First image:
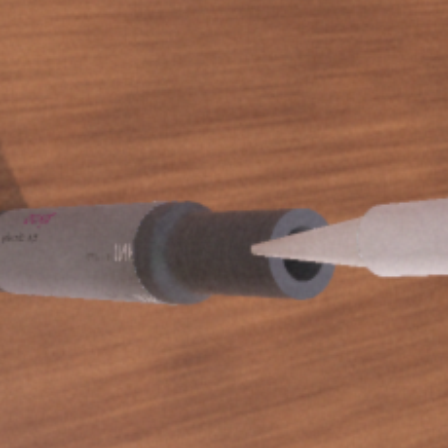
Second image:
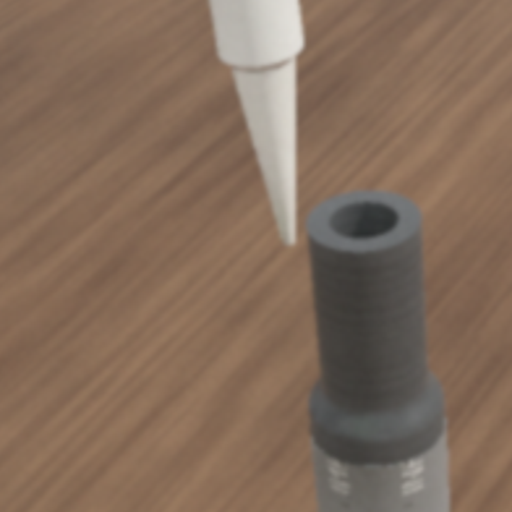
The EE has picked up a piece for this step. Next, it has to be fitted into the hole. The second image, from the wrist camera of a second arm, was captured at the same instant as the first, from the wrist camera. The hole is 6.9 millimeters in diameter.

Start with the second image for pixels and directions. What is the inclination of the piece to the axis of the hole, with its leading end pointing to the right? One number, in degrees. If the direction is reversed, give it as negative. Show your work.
Leading end at [289, 241]
20 mm back along its center line: [260, 41]
If it were straight, that would be at [269, 43]
The difference has a component of 9.0 px to the left
At about 11.71 px/mm, that's 9.0 / 11.71 = 0.8 mm
Its tail end leans asin(0.8 / 20) = 2° that way, so its leading end points to the right
So: 2
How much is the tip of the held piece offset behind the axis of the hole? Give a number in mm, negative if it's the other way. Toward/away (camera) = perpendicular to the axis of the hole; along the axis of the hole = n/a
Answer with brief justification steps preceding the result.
The second image: leading end at [289, 241], hole at [363, 220]
The first image: leading end at [254, 249], hole at [303, 253]
Let g be the gap along the axis, d the offset away from the second image's camera, and s the offset to the right in the second image
s ≈ -7.2 mm
In the second image it looks -1.5 mm out along the axis: 0.85 g + 0.52 d + 0.01 s = -1.5
In the first image it looks -0.4 mm across the axis (down is positive): -0.64 d + 0.76 s = -0.4
Solving: g = 3.2 mm, d = -7.9 mm
So: -7.9
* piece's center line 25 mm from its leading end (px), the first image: [427, 237]
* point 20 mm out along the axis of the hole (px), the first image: [434, 254]
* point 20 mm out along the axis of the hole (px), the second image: [351, 30]
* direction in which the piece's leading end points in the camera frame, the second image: [0.14, 0.81, 0.57]
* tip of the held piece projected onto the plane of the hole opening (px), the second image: [292, 270]
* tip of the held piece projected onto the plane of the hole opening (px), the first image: [236, 249]
